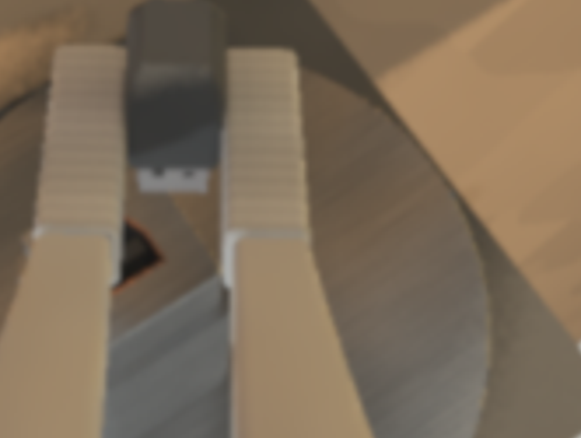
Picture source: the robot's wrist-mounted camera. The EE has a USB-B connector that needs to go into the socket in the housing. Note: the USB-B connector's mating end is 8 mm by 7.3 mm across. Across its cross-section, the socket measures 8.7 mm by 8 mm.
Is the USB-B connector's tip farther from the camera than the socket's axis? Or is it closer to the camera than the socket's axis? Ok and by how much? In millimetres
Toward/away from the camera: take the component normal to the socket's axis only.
Closer, 1 mm
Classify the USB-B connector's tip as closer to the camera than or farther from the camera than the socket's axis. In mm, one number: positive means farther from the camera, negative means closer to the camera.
-1
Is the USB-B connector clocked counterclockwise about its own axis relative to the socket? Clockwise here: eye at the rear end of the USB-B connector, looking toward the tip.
No
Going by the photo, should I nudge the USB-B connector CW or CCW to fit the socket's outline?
Nudge it 34° CCW.
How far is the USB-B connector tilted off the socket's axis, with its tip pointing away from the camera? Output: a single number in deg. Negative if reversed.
0
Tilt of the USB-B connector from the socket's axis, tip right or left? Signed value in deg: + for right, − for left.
-1
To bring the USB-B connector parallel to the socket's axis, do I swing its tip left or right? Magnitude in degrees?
Right, 1°
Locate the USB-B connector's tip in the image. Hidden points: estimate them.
(173, 163)
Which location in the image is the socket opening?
(121, 253)
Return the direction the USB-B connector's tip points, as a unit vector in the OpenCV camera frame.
[-0.02, 0.50, 0.87]
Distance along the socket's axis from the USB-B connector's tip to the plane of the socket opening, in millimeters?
34 mm
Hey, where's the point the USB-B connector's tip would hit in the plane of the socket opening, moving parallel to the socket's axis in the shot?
(174, 255)
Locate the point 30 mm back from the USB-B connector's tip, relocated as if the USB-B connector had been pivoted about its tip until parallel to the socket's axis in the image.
(172, 54)
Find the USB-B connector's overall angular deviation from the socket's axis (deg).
1°
